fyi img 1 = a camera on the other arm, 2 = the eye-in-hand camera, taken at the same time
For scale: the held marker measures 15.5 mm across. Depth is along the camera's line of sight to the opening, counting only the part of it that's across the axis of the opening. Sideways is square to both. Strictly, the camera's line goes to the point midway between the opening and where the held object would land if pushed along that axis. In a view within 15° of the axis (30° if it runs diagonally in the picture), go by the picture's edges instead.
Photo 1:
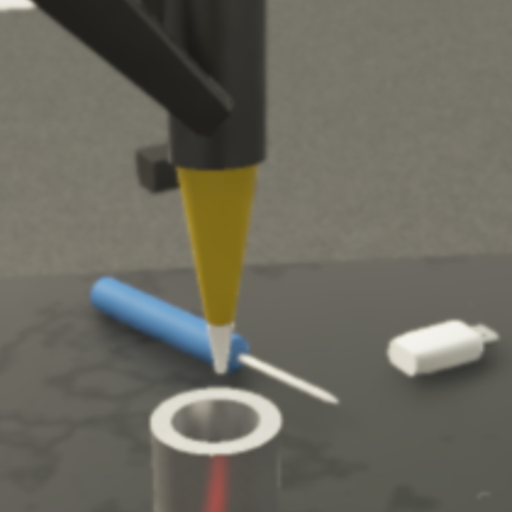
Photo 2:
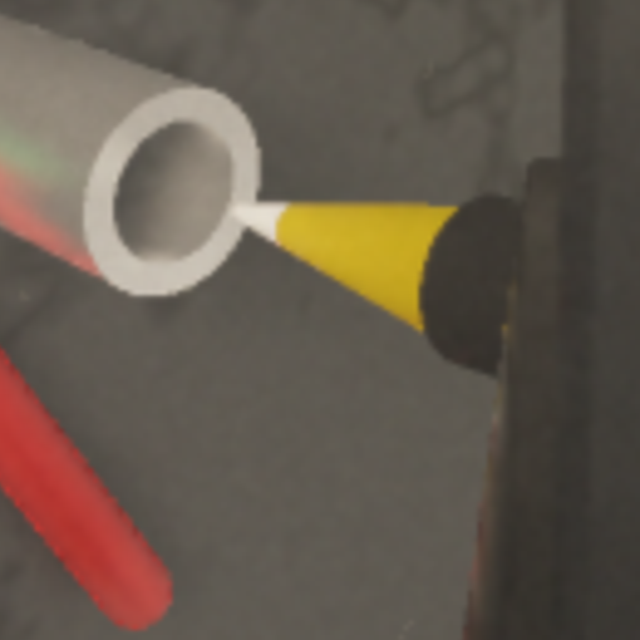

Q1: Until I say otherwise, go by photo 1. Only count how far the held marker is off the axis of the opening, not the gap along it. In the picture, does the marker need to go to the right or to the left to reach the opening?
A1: It needs to go to the left.
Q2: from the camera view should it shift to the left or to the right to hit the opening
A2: to the left
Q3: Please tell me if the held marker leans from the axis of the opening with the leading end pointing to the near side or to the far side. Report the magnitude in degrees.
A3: near side, 6 degrees
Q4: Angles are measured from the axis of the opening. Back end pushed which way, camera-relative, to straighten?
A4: Toward the camera.
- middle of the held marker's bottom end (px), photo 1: (221, 371)
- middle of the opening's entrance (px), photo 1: (215, 420)
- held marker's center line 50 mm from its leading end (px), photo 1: (216, 61)
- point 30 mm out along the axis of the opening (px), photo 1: (212, 258)
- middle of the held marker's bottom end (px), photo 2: (238, 211)
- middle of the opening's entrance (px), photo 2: (175, 192)
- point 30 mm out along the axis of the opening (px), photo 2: (364, 274)
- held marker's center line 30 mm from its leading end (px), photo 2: (438, 267)
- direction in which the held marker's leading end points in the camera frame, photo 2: [-0.72, -0.07, 0.70]
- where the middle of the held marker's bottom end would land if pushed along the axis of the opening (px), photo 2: (183, 187)
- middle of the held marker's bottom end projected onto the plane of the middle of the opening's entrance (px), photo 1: (221, 419)
